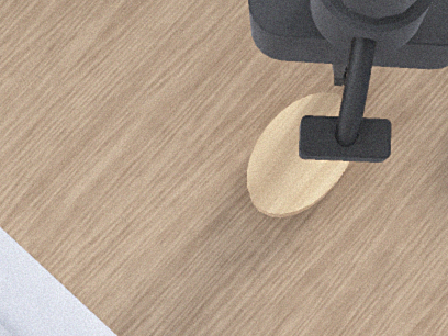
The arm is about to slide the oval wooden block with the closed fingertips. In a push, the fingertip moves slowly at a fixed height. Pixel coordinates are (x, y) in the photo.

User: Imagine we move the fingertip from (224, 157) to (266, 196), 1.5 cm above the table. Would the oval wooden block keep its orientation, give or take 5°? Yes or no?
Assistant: No
